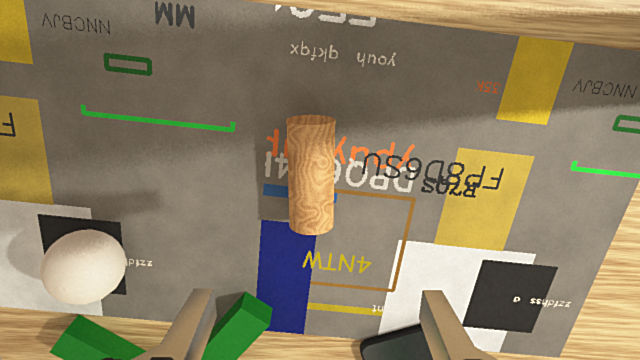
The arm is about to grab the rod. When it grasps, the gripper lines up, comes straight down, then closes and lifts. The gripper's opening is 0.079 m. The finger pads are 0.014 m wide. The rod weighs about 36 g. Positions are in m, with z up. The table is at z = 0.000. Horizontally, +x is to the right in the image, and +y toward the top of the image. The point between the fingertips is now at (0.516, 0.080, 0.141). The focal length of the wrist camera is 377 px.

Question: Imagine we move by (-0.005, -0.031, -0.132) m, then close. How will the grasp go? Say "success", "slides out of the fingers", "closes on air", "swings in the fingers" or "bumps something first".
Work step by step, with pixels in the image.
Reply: Open fingertips: (258, 218) and (365, 219)
Their height above the table: 0.009 m
Way in: clear.
The fingers overlap it by 0.023 m from their tips.
Width at the pads: 0.031 m
Once gripped, the pads press on it head-on.
Weight: about 36 g
Center of mass: (311, 174), 0.037 m horizontally from the middle of where it's gripped
The pads can hold that.
Answer: success

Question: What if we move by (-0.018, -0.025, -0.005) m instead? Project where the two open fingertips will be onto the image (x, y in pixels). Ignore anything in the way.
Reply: (182, 343) and (369, 344)

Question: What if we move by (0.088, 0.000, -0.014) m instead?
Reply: (432, 280) and (620, 282)

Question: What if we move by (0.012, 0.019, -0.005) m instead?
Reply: (244, 253) and (453, 255)

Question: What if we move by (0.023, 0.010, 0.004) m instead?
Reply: (271, 287) and (487, 289)

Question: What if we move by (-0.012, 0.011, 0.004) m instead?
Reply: (176, 285) and (393, 287)
